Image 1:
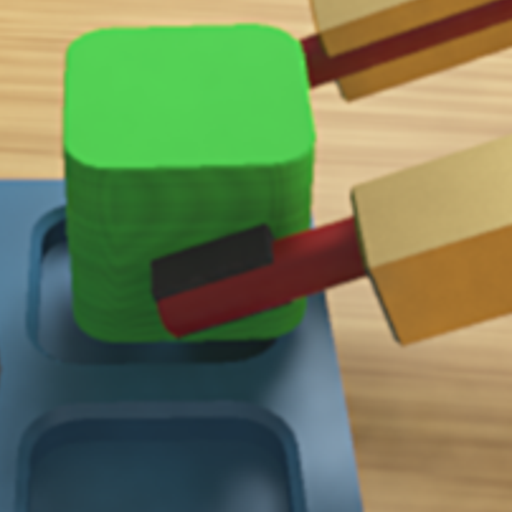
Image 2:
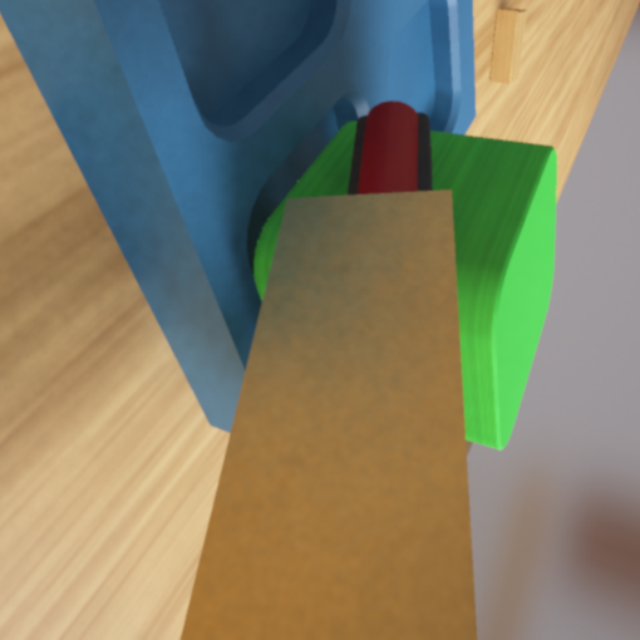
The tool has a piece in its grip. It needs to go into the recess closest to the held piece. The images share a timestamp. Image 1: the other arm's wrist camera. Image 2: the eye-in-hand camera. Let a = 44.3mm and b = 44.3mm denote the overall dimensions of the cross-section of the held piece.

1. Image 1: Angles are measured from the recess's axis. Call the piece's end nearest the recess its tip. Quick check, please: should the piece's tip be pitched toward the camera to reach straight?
Yes
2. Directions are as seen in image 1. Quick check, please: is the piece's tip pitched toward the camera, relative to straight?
No
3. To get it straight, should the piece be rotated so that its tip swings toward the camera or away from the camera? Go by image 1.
Toward the camera
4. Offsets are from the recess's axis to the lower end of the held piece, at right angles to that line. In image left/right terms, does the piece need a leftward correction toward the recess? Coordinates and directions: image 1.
Yes
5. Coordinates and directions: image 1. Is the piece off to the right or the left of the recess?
It's off to the right.
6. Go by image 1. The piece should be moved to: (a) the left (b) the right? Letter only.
a
